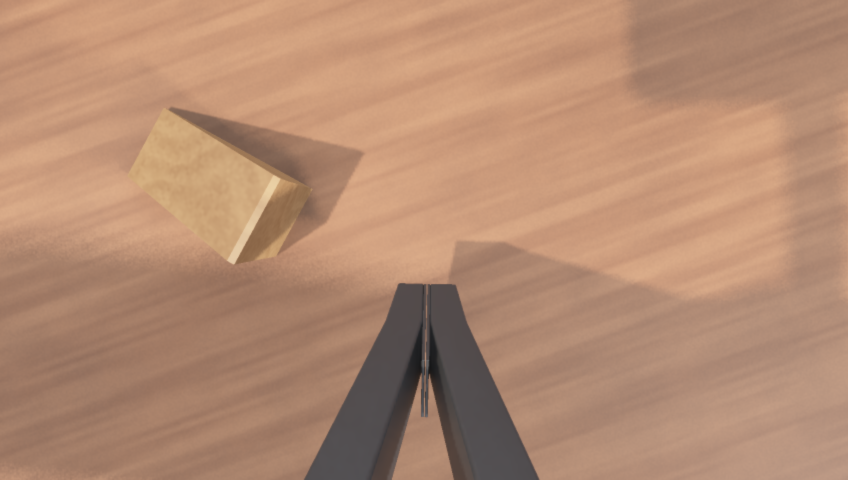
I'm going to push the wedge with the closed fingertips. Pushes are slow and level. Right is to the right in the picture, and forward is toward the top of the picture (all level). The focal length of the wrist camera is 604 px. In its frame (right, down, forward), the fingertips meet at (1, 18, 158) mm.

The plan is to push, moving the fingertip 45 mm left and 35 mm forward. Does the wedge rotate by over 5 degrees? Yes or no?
Yes
